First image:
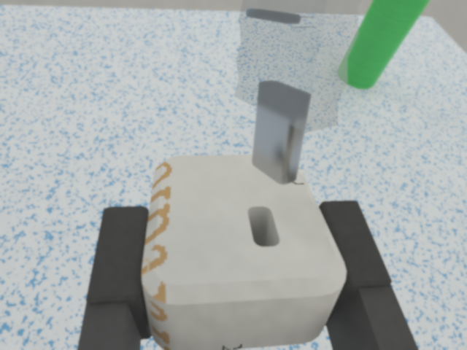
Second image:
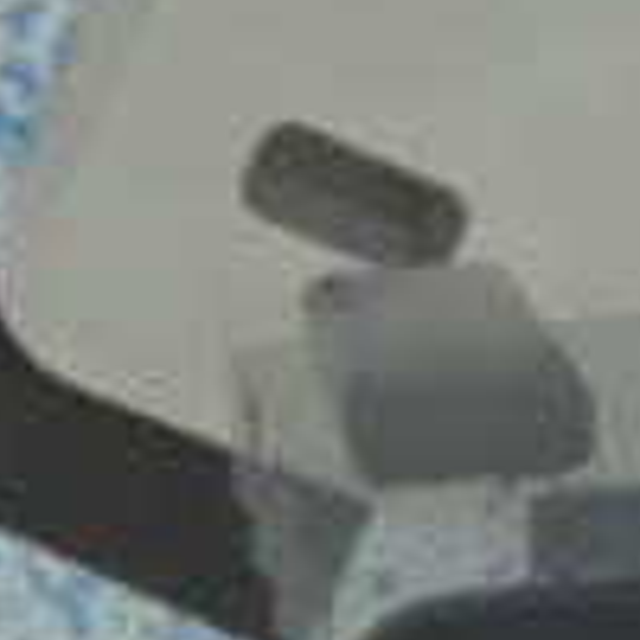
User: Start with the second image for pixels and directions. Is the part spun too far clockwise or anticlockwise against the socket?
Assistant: anticlockwise
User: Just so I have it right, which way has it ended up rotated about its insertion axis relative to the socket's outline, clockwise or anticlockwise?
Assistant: Anticlockwise
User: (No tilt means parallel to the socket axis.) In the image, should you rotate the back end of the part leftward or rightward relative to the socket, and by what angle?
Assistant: Leftward, 7°
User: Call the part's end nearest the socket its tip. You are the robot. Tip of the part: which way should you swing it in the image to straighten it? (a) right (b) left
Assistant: a
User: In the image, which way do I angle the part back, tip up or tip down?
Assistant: Tip down
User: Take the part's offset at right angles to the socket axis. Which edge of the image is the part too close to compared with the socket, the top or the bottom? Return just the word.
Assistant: bottom
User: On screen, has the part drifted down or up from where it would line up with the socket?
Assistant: Down
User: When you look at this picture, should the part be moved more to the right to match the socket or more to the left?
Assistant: left
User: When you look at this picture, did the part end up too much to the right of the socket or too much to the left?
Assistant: right
